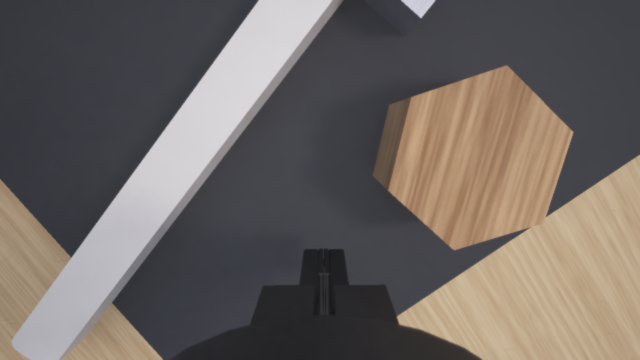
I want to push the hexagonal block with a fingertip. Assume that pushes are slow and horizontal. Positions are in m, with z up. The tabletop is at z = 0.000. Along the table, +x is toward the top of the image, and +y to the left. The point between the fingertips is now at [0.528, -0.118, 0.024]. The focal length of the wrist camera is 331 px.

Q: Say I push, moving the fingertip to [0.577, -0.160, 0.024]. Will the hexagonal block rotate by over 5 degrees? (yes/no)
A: yes

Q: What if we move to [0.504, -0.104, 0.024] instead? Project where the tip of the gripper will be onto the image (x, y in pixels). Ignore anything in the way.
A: [292, 316]

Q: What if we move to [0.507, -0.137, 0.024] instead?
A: [363, 310]

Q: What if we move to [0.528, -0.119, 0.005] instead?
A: [325, 252]
